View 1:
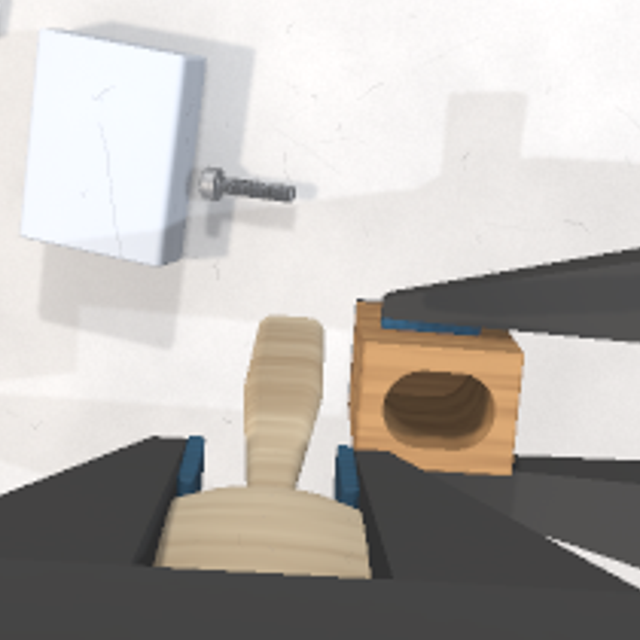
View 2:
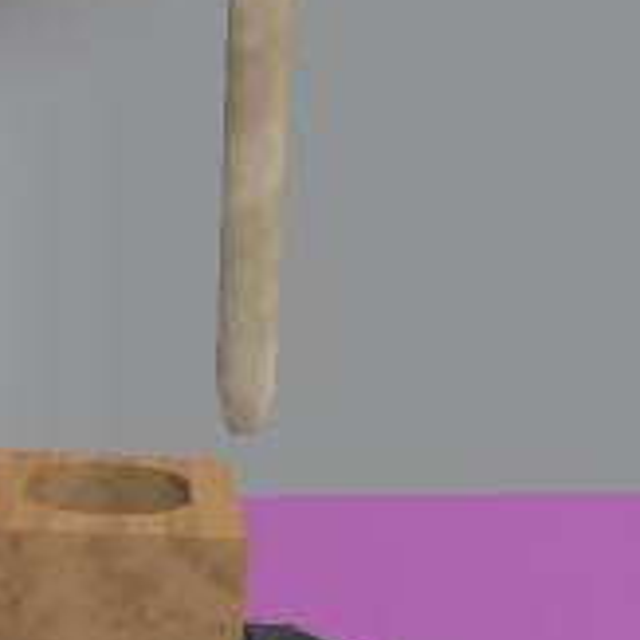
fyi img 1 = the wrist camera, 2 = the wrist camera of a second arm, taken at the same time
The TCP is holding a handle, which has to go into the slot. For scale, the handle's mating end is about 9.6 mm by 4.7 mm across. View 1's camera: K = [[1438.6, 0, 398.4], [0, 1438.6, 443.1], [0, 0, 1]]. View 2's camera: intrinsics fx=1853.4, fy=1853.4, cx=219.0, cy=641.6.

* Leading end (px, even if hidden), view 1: [291, 326]
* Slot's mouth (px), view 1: [439, 411]
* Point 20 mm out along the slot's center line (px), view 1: [451, 446]
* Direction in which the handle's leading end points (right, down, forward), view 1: [-0.04, -0.28, 0.96]
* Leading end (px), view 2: [242, 429]
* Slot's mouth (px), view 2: [108, 487]
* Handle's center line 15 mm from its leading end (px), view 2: [249, 251]
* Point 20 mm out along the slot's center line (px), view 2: [117, 207]
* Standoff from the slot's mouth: 0 mm
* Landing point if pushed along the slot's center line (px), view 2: [242, 432]
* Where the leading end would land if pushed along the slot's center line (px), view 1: [291, 326]

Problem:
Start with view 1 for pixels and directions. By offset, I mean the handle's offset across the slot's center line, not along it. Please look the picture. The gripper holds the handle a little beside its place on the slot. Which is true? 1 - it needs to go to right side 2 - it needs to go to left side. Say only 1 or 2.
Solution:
1

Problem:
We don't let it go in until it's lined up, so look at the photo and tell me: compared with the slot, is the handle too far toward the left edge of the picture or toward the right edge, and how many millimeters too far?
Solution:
Toward the left edge, 22 mm

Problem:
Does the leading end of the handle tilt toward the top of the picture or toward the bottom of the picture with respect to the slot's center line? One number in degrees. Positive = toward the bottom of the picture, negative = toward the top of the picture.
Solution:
-1

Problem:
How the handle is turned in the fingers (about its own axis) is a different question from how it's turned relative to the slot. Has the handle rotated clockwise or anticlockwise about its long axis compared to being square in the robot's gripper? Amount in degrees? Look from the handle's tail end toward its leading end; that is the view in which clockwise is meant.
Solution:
0°

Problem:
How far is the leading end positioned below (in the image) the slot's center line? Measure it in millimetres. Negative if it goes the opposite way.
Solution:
-13

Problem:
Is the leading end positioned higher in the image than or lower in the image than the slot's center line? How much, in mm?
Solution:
13 mm higher
